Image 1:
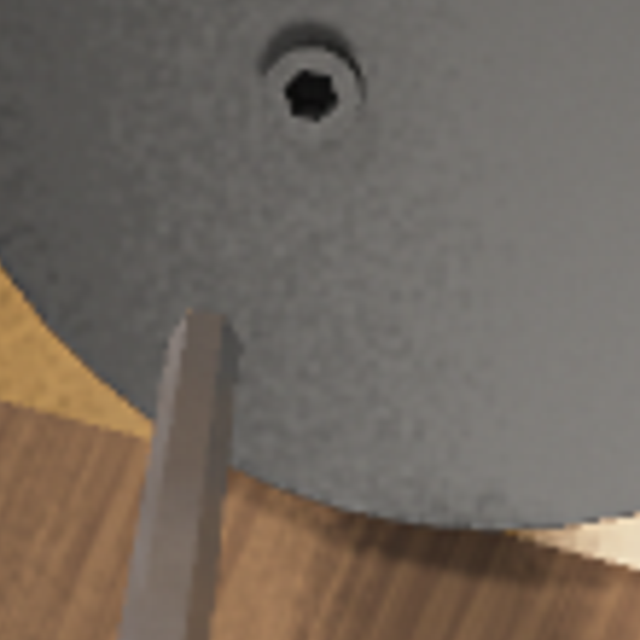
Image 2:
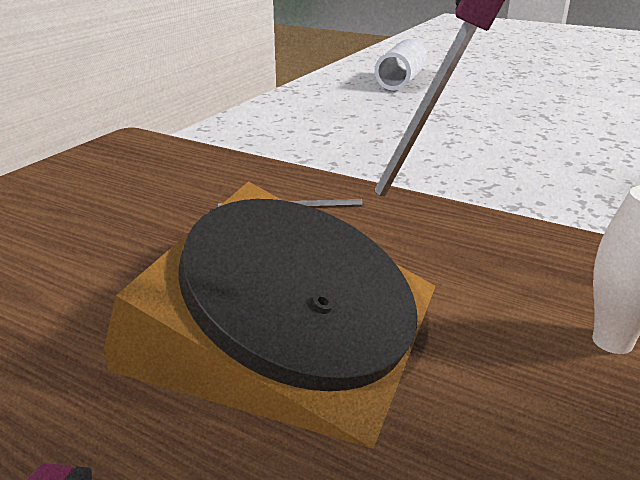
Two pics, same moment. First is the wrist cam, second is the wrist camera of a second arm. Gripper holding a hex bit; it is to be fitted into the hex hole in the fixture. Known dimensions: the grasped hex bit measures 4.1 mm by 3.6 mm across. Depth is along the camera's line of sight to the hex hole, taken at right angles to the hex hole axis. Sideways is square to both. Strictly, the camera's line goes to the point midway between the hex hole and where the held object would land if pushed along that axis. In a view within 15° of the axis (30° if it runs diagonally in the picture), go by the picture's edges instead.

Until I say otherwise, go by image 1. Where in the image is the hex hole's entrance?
(311, 95)

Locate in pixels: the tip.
(205, 339)

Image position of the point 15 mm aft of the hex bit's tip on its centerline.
(188, 462)

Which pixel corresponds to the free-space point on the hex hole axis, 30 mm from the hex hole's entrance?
(253, 228)

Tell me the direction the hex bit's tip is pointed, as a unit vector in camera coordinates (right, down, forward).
[-0.03, -0.26, 0.97]

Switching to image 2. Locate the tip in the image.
(379, 193)

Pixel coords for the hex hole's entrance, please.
(323, 301)

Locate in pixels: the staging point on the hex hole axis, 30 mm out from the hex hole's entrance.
(356, 237)

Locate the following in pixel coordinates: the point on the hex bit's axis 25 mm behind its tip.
(418, 121)

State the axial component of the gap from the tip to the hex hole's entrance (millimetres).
48.5

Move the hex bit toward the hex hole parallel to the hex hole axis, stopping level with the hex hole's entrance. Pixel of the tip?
(323, 301)

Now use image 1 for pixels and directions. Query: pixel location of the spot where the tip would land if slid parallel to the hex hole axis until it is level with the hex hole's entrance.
(310, 97)

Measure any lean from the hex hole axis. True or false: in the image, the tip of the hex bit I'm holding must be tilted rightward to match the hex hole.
True

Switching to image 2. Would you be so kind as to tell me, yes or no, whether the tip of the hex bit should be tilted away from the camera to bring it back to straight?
Yes
